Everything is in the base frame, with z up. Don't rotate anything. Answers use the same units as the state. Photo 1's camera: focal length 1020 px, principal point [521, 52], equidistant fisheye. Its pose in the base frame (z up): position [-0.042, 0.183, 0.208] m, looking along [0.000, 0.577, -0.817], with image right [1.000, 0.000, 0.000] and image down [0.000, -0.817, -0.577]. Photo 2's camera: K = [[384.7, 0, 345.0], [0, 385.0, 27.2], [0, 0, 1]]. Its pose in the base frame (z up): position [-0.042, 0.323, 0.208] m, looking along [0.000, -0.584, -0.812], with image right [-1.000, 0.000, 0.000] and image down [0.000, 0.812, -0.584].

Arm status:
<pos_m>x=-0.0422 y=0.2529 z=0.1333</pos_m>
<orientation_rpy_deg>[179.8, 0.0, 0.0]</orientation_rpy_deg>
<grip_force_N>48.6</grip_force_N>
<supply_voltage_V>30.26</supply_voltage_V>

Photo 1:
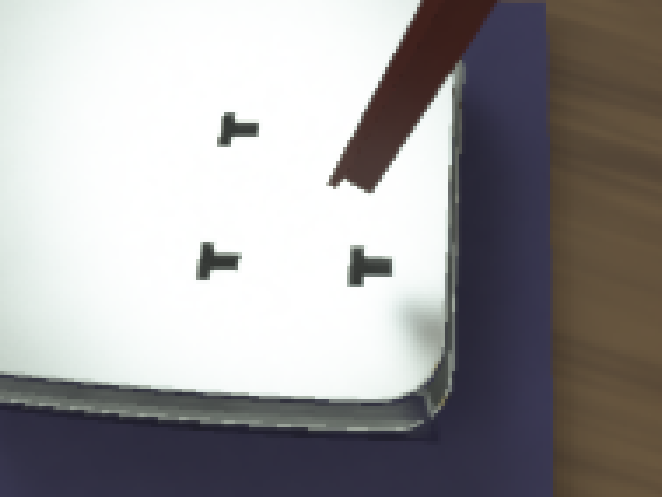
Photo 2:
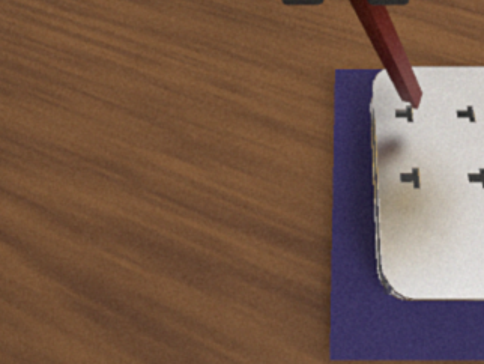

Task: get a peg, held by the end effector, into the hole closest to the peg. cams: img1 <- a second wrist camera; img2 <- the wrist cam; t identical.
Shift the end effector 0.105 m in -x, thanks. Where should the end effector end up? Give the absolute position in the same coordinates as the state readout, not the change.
x=-0.1472 y=0.2529 z=0.1333
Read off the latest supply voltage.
30.26 V
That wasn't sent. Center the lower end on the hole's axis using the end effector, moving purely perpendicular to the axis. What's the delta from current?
x=-0.0004 y=-0.0045 z=0.0000
